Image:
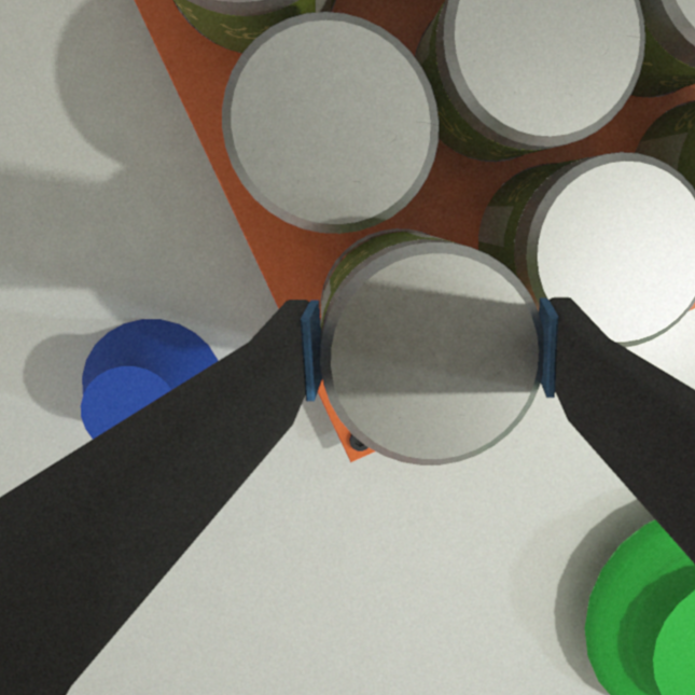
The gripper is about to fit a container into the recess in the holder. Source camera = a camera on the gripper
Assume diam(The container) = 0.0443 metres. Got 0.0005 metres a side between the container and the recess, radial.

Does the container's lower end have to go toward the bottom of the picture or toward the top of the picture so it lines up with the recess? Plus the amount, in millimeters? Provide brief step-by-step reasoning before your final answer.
Leading end at [402, 311], recess at [400, 308]
Gap along the axis ≈ 8.4 mm
Pushed straight in, it lands at [399, 307]
Its miss has a component of 0.8 px toward the top of the picture
Scale that way ≈ 3.45 px/mm
Offset = 0.8 / 3.45 = 0.2 mm
Answer: Down, 0.2 mm
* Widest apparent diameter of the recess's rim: 157 px
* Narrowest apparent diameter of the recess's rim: 155 px
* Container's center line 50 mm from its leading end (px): [425, 343]
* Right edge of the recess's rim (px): [477, 306]
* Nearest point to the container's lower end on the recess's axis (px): [403, 312]
